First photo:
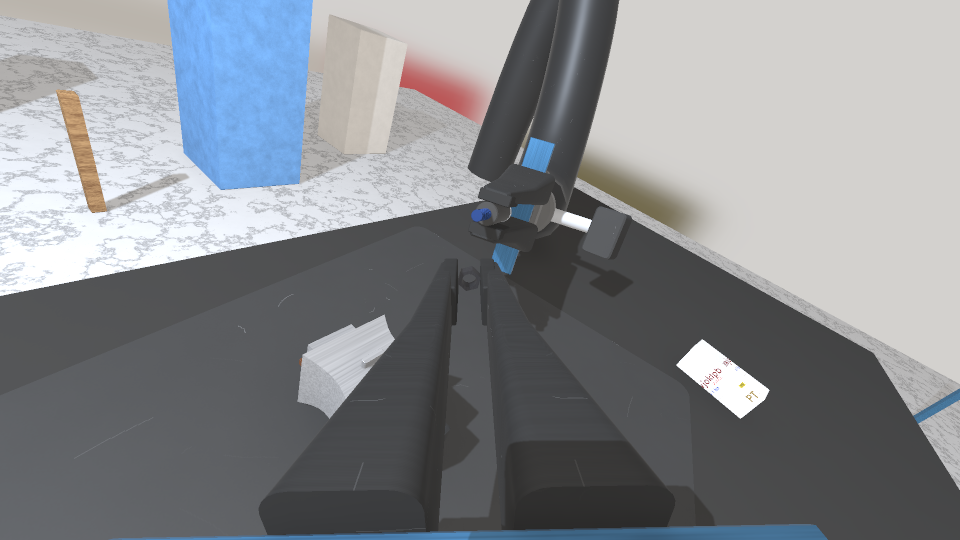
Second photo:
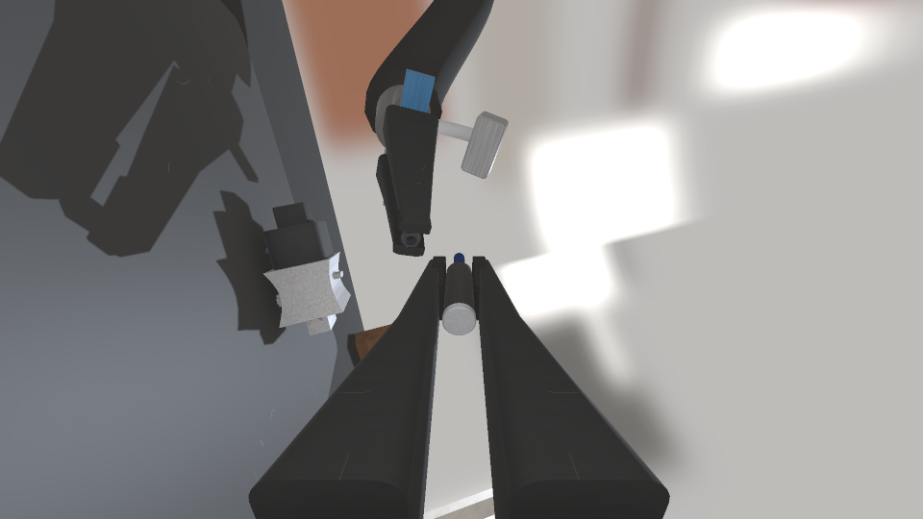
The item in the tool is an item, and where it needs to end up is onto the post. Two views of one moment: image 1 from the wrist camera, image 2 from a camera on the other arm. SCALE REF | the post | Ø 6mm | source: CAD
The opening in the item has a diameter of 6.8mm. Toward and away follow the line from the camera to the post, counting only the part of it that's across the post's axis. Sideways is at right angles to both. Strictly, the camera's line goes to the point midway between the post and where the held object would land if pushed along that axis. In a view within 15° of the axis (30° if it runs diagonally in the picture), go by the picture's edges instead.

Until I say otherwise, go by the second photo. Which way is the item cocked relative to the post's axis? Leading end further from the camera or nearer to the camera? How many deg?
Further, 18°

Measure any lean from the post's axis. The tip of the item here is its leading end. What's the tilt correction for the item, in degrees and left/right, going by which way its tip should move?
12° left

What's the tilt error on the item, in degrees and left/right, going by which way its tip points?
12° right
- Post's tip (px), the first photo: (476, 215)
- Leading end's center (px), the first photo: (469, 275)
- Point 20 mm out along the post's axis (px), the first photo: (464, 217)
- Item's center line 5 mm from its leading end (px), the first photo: (469, 280)
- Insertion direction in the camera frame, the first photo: [0.26, -0.19, 0.95]
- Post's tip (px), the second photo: (459, 257)
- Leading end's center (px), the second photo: (410, 240)
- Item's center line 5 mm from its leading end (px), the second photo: (410, 235)
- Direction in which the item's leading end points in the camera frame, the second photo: [0.14, 0.68, -0.72]
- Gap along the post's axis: 8 mm
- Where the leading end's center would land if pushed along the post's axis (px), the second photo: (409, 245)
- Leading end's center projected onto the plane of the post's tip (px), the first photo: (473, 272)
